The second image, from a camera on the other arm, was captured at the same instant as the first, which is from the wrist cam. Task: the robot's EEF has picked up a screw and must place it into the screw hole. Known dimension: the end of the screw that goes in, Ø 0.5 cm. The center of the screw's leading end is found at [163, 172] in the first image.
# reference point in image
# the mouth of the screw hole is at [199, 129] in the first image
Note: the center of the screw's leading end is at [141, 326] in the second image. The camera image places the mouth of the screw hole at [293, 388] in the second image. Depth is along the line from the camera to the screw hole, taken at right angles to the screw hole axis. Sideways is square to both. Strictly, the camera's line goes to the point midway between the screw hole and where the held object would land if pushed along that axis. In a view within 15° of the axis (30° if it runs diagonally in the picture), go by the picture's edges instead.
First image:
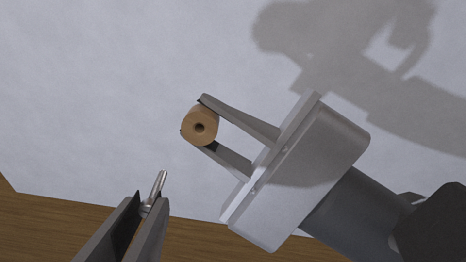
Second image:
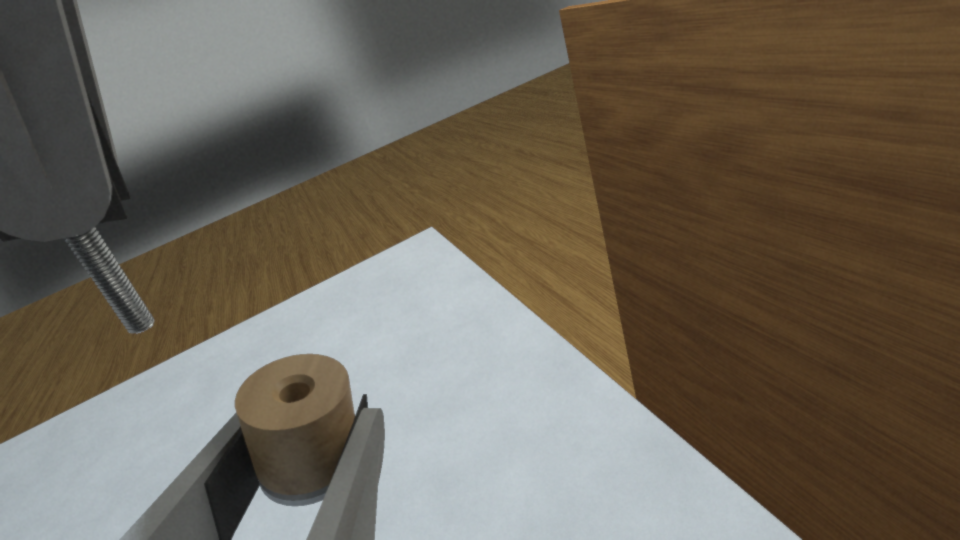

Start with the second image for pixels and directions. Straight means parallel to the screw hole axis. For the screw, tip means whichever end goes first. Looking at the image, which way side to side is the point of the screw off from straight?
Right
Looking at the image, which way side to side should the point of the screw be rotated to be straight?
Left
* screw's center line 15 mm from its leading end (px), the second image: [101, 264]
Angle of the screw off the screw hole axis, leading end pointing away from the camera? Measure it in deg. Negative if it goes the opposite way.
0
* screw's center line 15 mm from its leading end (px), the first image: [156, 190]
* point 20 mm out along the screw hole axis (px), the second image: [274, 306]
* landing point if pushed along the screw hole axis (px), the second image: [158, 368]
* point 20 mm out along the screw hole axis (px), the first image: [194, 141]
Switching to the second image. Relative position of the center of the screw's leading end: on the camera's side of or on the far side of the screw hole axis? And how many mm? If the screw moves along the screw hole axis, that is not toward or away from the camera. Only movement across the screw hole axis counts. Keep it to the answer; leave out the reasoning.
21.7 mm to the far side
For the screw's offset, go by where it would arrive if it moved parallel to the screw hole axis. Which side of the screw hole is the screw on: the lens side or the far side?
the far side
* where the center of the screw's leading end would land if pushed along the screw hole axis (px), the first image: [168, 163]
